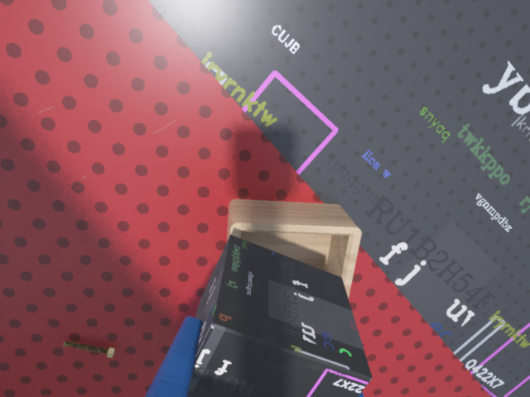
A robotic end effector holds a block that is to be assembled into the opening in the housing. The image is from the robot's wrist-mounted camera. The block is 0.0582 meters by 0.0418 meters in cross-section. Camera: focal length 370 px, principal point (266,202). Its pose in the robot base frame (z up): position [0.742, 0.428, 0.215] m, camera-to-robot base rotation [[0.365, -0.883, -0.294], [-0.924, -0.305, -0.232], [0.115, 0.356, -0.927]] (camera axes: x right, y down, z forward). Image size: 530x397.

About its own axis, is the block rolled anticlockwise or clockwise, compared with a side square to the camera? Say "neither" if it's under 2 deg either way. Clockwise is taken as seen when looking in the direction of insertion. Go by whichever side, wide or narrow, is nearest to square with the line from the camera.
clockwise

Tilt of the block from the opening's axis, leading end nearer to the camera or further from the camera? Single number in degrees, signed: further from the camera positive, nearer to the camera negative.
-1

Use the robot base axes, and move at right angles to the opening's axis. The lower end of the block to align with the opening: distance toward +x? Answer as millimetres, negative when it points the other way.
0

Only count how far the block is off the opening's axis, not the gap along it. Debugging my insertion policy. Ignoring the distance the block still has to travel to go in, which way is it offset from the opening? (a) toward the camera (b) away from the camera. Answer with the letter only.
a

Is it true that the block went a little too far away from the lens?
No

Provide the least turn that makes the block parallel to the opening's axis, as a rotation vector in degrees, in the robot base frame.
[5, 5, 0]

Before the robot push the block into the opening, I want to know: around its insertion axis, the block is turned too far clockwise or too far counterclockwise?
Too far clockwise

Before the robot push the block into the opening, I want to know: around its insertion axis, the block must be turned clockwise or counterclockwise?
Counterclockwise

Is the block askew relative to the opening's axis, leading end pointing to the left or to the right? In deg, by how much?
8 deg right

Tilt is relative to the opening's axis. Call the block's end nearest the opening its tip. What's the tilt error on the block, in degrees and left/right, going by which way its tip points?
8° right
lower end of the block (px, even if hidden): (269,288)
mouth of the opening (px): (292,270)
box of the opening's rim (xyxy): [236, 233, 350, 303]
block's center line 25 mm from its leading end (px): (269,324)
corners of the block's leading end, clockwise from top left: (231,235), (339,277), (303,334), (202,299)
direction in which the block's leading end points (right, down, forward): [0.01, -0.41, 0.91]
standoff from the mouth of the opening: 25 mm
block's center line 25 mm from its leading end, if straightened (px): (276,321)
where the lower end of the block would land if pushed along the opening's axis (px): (264,263)
